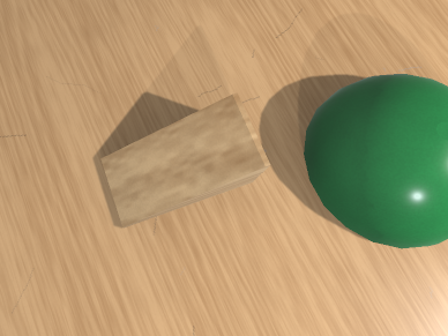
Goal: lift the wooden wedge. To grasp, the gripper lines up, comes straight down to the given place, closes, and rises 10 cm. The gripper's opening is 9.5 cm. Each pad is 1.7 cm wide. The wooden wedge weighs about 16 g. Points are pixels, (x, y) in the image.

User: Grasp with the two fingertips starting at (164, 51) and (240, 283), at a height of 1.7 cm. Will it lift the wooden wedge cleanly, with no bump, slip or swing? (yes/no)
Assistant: yes
